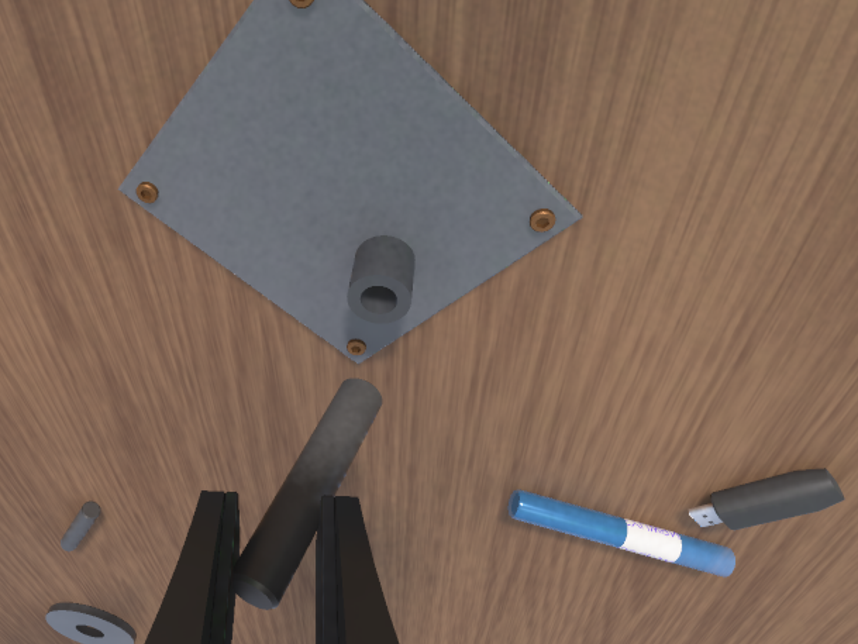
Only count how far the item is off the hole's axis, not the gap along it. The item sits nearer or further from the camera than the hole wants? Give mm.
Nearer, 7 mm.
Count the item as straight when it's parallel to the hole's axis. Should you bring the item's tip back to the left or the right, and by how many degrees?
The left, 16°
